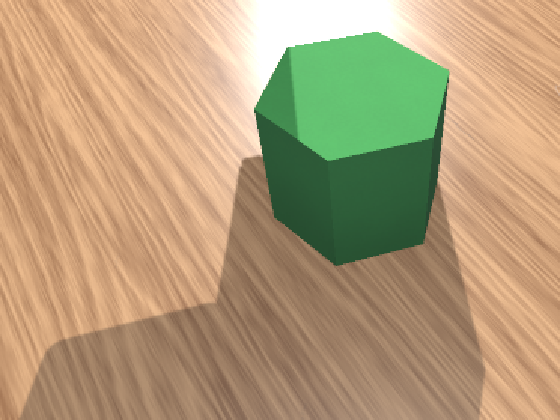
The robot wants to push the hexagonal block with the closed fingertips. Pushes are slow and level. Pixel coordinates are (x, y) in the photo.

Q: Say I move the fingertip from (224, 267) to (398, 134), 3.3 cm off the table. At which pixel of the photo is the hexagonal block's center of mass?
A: (356, 148)

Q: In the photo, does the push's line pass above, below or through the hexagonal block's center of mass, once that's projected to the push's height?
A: Below it

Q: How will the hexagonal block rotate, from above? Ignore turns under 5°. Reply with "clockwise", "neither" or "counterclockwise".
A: counterclockwise
